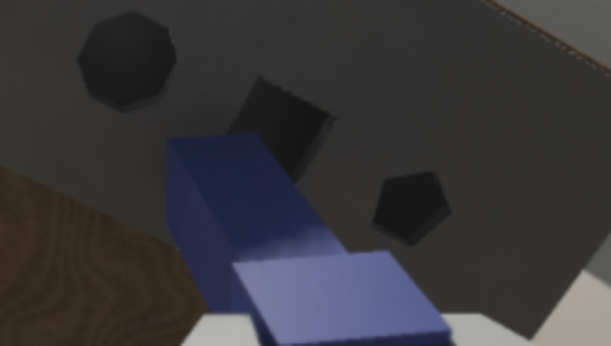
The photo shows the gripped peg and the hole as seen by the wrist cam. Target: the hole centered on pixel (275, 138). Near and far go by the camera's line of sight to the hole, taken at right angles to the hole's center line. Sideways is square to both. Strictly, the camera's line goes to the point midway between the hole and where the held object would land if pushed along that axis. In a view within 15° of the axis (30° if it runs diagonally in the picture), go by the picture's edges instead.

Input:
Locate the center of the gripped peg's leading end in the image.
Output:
(209, 177)
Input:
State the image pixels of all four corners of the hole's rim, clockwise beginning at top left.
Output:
(259, 77), (337, 118), (289, 195), (213, 157)
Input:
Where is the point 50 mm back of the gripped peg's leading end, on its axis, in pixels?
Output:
(294, 313)
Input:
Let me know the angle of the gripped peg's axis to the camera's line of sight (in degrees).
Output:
26°
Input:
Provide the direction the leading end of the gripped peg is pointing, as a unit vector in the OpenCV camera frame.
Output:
[-0.18, -0.51, 0.84]
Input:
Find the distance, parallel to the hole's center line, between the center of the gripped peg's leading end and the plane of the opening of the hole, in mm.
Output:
7.4 mm
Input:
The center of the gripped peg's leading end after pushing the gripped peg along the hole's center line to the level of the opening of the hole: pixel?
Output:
(203, 163)
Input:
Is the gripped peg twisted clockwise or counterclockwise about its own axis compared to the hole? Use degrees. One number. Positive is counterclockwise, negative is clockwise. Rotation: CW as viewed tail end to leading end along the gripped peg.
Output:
+28
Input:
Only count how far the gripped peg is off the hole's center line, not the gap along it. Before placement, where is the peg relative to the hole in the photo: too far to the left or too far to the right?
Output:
It's too far to the left.
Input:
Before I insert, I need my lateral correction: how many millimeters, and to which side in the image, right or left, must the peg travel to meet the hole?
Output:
13.1 mm, right
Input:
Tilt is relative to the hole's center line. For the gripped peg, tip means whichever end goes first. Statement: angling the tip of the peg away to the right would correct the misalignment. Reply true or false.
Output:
true
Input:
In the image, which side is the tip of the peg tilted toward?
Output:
Left
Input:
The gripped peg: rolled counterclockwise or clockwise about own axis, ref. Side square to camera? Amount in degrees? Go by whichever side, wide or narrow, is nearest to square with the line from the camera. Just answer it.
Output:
clockwise, 32°
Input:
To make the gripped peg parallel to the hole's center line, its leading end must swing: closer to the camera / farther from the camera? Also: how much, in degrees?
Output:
farther, 5°
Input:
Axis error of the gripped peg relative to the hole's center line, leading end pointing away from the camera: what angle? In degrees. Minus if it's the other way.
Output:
-5
